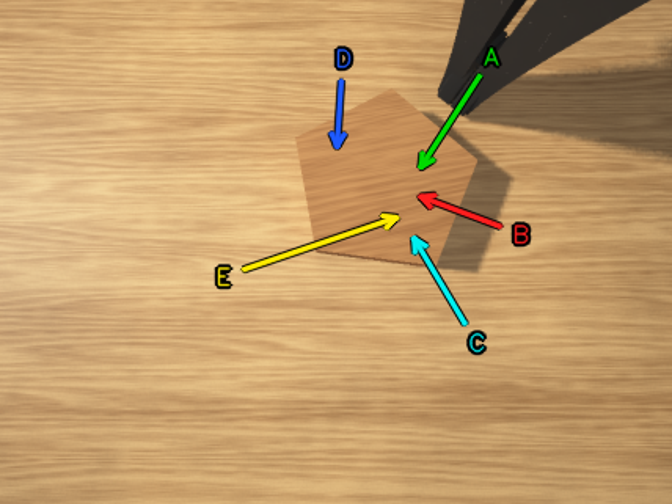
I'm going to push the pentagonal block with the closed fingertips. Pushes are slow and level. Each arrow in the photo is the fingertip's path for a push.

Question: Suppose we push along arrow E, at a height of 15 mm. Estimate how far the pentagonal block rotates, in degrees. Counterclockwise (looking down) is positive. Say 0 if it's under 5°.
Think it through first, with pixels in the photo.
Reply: The push goes from (243, 269) to (396, 217).
In the photo, it goes mostly right.
The center of mass is at (379, 183).
The push's line passes below the center of mass.
Pushing right, below the center of mass, turns it counterclockwise.
Answer: 39
